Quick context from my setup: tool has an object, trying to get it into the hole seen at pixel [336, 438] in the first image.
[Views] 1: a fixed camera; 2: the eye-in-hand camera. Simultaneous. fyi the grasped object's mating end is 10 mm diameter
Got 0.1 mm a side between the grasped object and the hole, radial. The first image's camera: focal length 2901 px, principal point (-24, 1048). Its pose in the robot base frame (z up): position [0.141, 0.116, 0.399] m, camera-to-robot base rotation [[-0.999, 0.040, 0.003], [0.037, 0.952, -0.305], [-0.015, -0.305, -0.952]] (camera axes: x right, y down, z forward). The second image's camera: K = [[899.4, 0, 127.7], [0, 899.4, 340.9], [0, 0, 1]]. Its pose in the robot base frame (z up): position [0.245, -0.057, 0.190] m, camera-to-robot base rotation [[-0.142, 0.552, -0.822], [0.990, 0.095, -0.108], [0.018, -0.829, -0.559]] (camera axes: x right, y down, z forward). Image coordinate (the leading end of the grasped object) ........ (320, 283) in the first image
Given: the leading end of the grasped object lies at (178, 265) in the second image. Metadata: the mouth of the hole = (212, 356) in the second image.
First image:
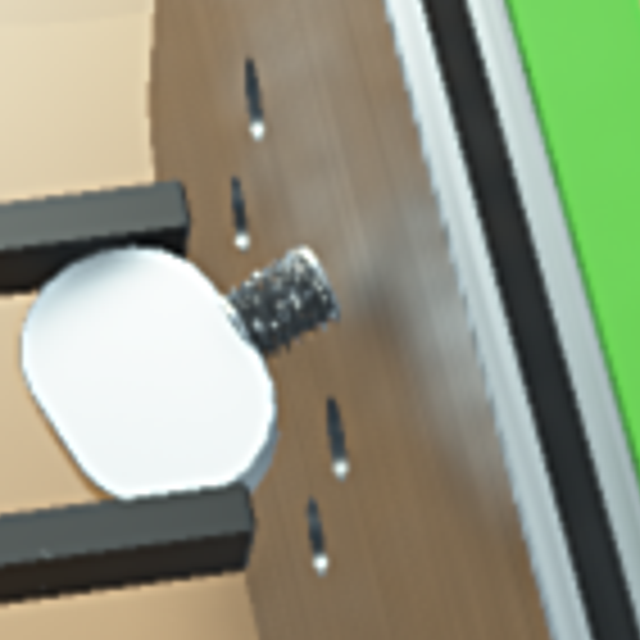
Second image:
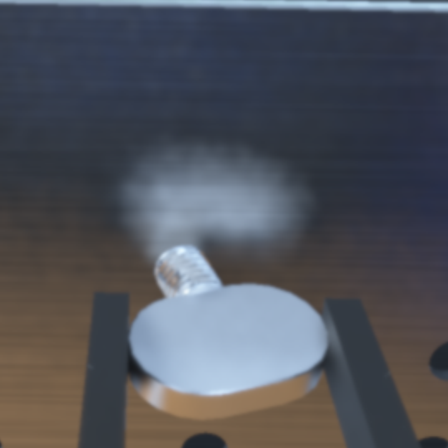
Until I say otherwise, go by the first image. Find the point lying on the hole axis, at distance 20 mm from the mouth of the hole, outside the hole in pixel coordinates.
(174, 465)
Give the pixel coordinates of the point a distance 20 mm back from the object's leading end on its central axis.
(170, 373)
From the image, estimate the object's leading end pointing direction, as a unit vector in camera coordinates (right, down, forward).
[0.86, -0.51, -0.02]
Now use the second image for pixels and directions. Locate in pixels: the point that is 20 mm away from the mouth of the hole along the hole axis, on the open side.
(220, 418)
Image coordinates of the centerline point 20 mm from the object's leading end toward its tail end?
(220, 336)
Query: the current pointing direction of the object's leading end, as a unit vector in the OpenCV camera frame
[-0.32, -0.66, 0.68]
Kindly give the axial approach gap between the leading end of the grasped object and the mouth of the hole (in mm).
2.4
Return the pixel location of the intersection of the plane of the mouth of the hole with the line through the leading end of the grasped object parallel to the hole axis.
(178, 259)
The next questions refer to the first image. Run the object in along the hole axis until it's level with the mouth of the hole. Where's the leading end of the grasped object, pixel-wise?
(341, 280)
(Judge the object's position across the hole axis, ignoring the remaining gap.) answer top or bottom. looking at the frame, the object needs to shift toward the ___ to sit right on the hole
bottom
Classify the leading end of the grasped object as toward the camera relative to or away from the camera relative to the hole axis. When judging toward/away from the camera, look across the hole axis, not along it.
Toward
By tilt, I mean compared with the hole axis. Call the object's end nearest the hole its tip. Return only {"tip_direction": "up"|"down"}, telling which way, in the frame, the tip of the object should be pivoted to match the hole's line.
{"tip_direction": "down"}
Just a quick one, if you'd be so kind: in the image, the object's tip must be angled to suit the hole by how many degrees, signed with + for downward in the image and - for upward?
+21°
